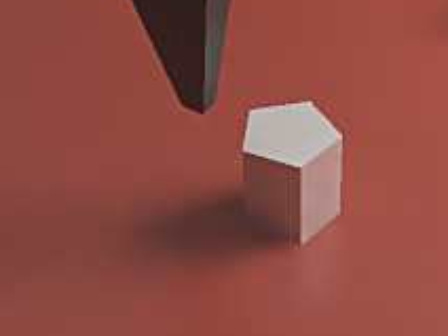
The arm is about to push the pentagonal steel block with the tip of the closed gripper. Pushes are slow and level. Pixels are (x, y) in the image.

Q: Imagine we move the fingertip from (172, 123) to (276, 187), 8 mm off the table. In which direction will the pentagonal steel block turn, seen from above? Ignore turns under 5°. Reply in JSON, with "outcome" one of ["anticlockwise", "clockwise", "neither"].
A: {"outcome": "neither"}
